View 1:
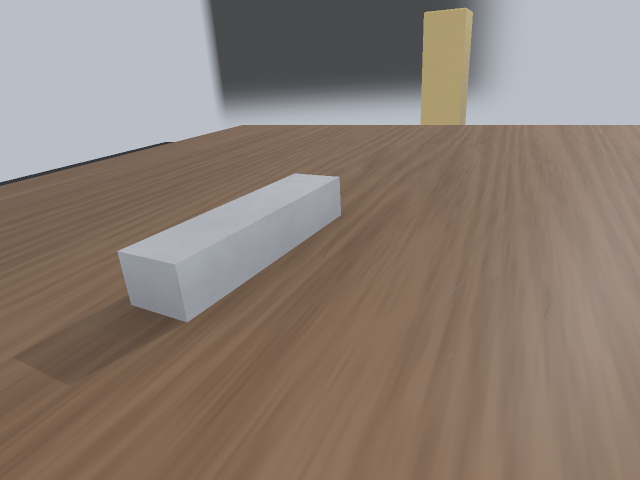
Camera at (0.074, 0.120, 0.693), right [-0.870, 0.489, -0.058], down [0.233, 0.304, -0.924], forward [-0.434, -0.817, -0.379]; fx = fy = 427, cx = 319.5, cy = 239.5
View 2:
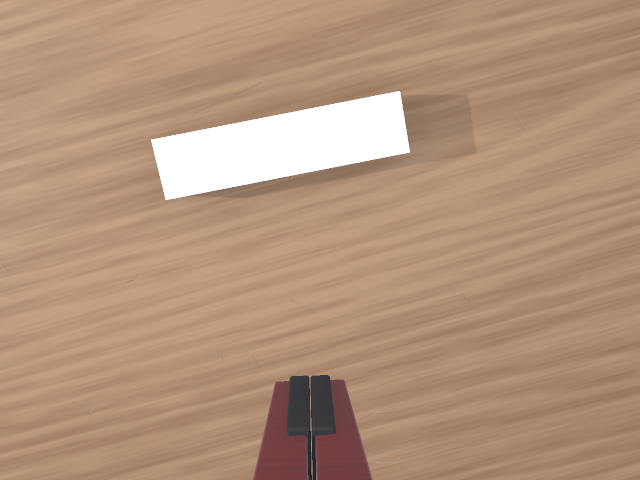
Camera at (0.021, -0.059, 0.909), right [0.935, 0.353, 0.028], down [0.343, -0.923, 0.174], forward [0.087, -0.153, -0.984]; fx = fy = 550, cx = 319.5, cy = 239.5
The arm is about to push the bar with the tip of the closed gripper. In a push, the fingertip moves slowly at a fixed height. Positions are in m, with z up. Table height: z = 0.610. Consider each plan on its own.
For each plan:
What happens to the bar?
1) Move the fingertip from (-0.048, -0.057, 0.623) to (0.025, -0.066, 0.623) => It slides, and turns counterclockwise by about 10° (seen from above).
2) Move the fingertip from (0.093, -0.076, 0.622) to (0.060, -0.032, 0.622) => It slides, and turns counterclockwise by about 20° (seen from above).
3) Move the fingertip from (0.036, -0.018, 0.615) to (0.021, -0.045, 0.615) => It slides, and turns clockwise by about 15° (seen from above).
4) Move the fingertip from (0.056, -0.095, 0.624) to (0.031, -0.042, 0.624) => It slides, and turns counterclockwise by about 30° (seen from above).
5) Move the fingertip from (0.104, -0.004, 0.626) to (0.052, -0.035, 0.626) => It slides along with almost no turn.
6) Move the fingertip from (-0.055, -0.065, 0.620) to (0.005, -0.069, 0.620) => It slides, and turns counterclockwise by about 20° (seen from above).
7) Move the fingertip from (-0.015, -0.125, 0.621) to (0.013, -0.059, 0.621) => It slides, and turns clockwise by about 15° (seen from above).
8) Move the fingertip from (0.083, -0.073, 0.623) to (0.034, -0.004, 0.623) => It slides, and turns counterclockwise by about 45° (seen from above).
